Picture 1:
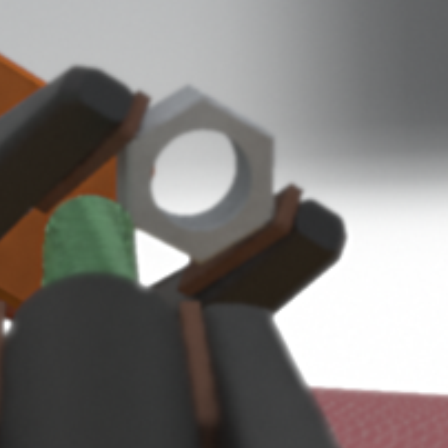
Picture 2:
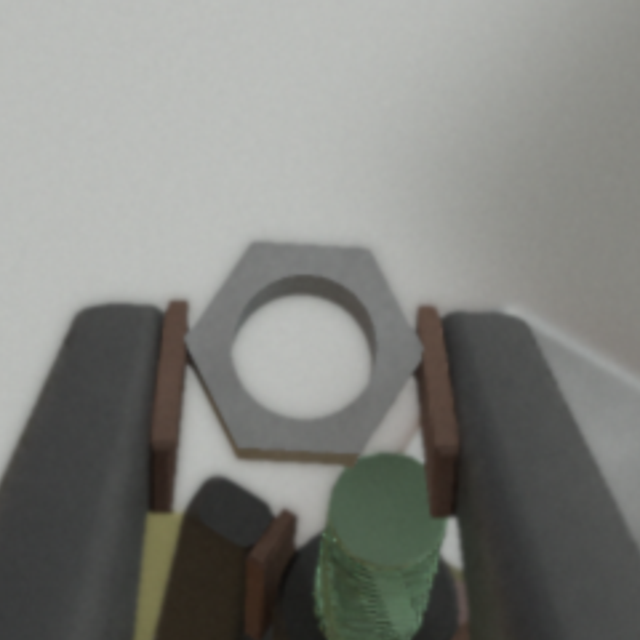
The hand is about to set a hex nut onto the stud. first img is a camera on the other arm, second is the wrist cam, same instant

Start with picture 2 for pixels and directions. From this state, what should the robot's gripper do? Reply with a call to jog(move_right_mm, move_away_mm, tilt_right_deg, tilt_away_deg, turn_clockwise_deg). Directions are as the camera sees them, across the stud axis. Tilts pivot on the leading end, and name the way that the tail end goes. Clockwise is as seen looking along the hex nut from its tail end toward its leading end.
jog(6.8, -8.2, -2, 12, 0)
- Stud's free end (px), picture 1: (89, 236)
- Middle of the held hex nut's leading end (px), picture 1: (202, 180)
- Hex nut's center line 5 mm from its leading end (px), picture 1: (191, 169)
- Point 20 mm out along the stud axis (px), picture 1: (86, 155)
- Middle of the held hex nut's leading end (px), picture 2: (300, 364)
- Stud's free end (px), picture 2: (388, 508)
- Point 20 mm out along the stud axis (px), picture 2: (412, 393)
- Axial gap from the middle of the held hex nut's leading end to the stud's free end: 0.15 cm
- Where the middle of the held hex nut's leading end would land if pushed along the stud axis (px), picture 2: (300, 372)
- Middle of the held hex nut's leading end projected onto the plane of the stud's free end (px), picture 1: (203, 186)
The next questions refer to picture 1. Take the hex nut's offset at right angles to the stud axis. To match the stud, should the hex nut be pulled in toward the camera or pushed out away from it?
Pushed out
